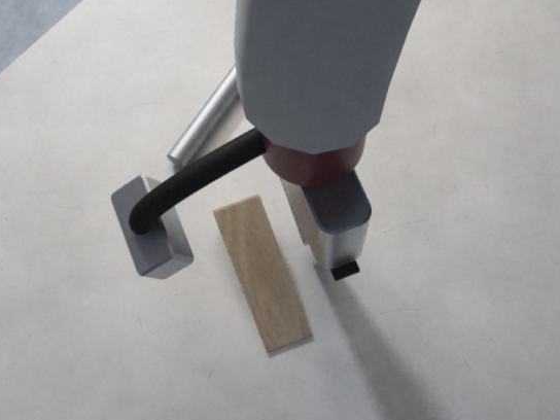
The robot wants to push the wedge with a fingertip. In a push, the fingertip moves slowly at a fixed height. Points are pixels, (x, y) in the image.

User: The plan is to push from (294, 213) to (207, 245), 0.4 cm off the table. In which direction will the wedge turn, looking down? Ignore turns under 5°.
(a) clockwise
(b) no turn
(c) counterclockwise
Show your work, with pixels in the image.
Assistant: In the image, it goes mostly left.
The center of mass is at (256, 258).
The push's line passes above the center of mass.
Pushing left, above the center of mass, turns it counterclockwise.
Answer: c
